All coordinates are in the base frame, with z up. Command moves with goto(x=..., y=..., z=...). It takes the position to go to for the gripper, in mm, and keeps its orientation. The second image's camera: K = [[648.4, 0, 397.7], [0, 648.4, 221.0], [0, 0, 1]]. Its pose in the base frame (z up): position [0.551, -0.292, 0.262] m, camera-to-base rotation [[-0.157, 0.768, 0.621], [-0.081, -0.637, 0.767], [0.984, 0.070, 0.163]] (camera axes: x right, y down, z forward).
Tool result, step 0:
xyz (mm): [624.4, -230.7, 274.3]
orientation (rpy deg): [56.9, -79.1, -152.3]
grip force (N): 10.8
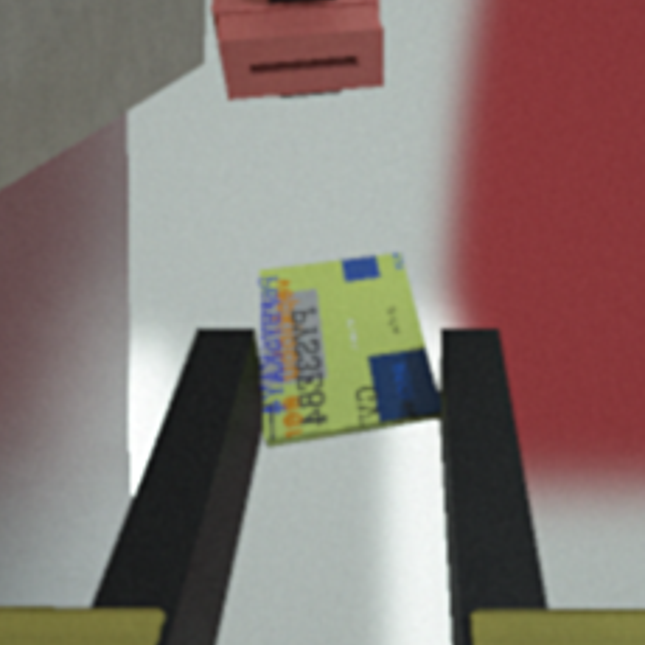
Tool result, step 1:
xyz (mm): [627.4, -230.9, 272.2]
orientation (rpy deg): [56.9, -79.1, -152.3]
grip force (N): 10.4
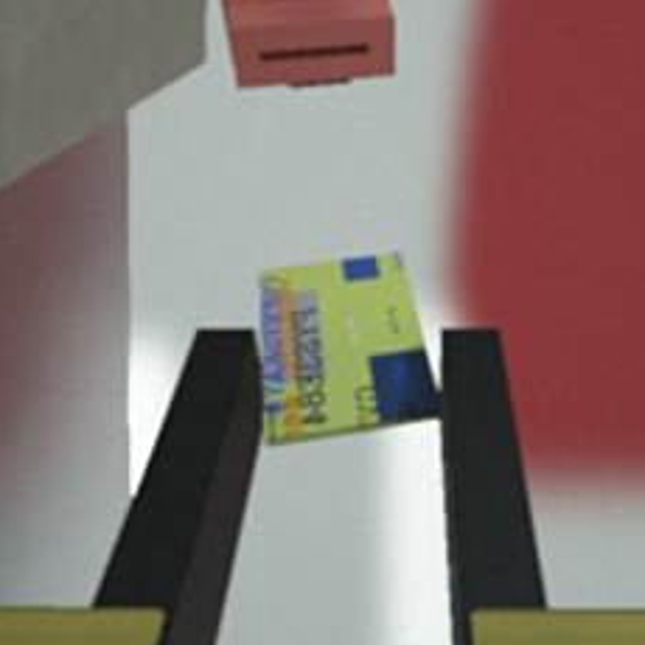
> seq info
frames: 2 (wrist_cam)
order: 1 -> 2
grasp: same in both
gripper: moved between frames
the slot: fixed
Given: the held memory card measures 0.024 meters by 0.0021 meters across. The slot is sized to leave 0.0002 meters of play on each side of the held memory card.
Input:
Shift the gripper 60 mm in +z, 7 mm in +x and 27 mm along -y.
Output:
goto(x=634.4, y=-257.9, z=332.2)
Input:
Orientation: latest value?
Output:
[56.9, -79.1, -152.3]
